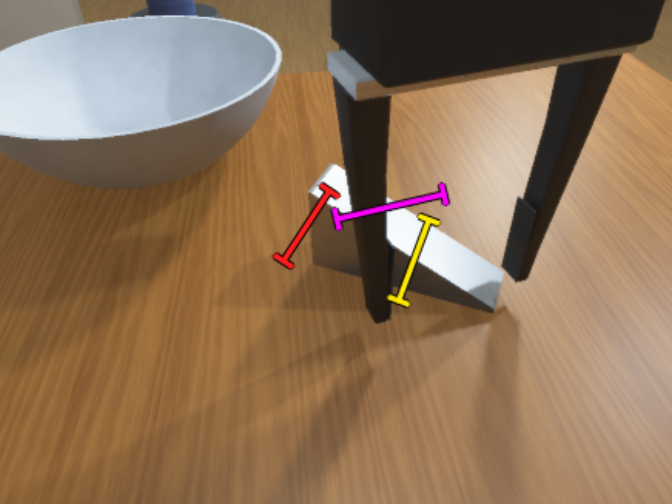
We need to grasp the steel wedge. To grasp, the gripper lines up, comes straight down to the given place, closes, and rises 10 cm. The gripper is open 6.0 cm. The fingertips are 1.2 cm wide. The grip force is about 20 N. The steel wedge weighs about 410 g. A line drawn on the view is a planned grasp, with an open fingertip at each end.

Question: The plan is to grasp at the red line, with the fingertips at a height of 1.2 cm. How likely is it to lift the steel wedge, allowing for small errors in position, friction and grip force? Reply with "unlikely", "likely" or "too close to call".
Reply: unlikely
